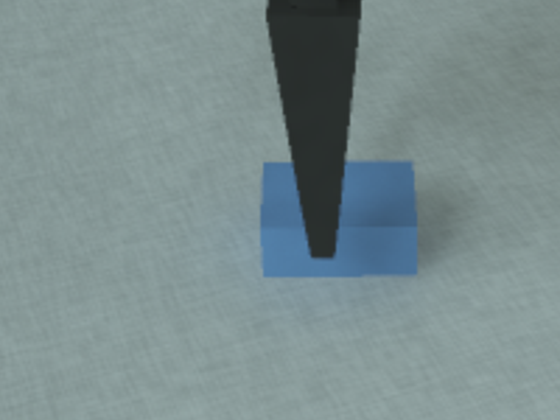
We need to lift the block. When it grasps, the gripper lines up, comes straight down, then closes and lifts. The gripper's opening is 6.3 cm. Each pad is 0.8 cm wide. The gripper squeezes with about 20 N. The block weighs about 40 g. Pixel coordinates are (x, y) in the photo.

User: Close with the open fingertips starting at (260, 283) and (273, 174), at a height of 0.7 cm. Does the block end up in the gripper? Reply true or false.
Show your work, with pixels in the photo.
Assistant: Way in: clear.
The fingers overlap it by 1.4 cm from their tips.
Width at the pads: 3.8 cm
Once gripped, the pads press on it head-on.
Weight: about 40 g
Center of mass: (339, 218), 2.6 cm horizontally from the middle of where it's gripped
The pads can hold that.
Answer: true
